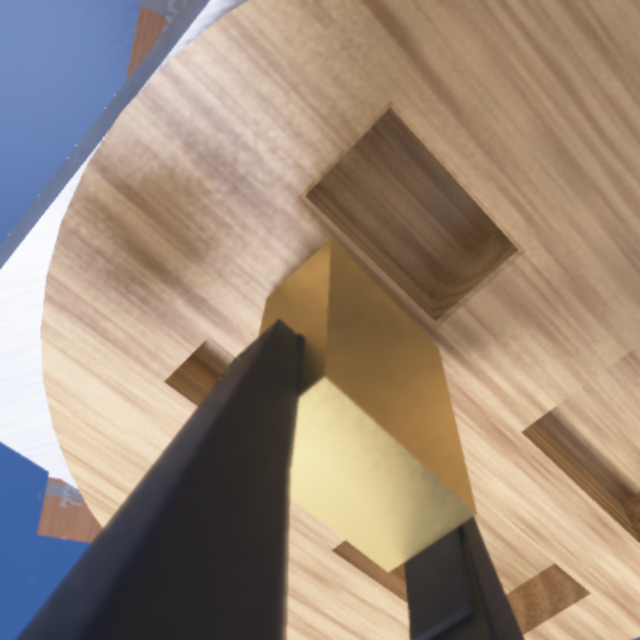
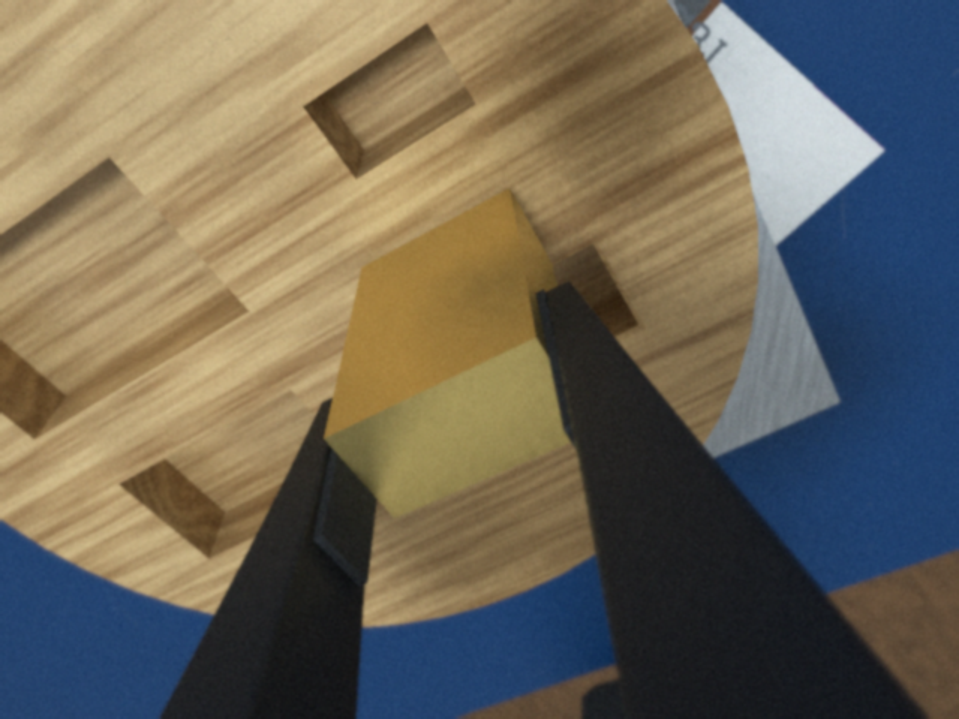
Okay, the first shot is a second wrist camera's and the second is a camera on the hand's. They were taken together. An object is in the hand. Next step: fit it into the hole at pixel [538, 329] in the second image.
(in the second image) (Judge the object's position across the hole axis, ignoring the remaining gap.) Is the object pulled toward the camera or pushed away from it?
pulled
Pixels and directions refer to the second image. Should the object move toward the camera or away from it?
away
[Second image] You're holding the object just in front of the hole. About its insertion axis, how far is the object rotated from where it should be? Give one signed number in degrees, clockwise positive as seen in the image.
+2.1°
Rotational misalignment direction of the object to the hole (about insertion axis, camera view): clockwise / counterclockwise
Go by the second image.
clockwise
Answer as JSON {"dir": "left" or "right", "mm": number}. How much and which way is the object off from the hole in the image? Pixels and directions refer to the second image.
{"dir": "left", "mm": 15.7}
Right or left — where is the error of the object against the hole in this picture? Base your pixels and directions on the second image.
Left
